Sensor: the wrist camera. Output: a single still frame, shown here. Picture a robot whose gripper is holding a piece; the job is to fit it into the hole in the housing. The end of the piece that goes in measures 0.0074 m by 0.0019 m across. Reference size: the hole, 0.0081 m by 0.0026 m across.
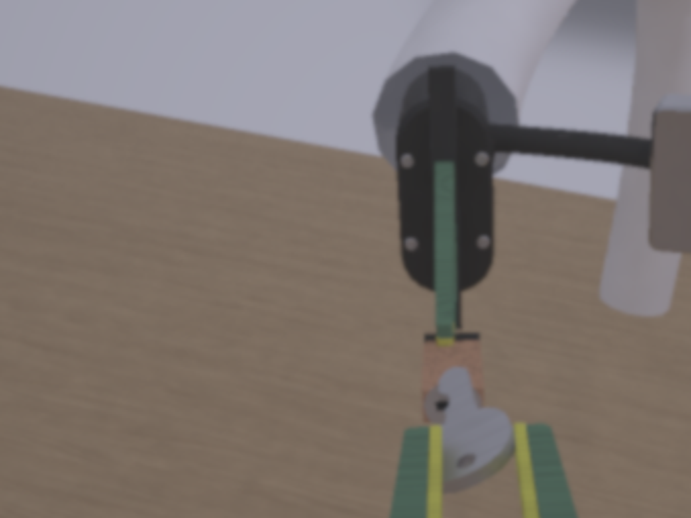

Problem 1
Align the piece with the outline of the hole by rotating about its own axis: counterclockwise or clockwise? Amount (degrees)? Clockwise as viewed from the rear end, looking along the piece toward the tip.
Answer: 23° clockwise
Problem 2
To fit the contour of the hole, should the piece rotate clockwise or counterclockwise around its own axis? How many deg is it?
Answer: 23° clockwise
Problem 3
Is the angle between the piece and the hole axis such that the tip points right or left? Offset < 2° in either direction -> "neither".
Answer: left
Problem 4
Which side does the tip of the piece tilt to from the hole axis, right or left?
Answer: left
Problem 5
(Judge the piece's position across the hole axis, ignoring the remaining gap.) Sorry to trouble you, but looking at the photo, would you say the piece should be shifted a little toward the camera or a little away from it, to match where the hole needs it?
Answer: away
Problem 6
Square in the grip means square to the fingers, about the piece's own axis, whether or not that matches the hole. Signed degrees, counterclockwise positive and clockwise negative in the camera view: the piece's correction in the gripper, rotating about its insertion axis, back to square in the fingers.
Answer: -23°
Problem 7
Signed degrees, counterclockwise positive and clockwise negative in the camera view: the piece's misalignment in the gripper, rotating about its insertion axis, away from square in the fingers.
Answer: 23°
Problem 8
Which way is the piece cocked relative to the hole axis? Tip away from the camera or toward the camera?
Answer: away
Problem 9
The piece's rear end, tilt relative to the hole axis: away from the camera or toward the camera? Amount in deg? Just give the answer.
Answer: 3° toward
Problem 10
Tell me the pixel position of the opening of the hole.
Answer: x=453, y=405
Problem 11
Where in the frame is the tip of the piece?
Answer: x=451, y=372
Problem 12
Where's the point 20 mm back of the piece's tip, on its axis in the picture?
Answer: x=460, y=418
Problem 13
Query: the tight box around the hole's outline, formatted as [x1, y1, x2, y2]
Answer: [435, 400, 470, 410]
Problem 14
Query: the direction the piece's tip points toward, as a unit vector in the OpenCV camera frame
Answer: [-0.09, -0.29, 0.95]
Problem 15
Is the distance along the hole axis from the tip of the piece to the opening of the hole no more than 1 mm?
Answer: yes
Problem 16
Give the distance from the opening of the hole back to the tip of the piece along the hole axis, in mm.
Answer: 0.3
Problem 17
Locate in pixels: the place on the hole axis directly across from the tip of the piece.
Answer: x=453, y=406
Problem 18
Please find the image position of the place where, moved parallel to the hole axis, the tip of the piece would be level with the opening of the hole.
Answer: x=451, y=371
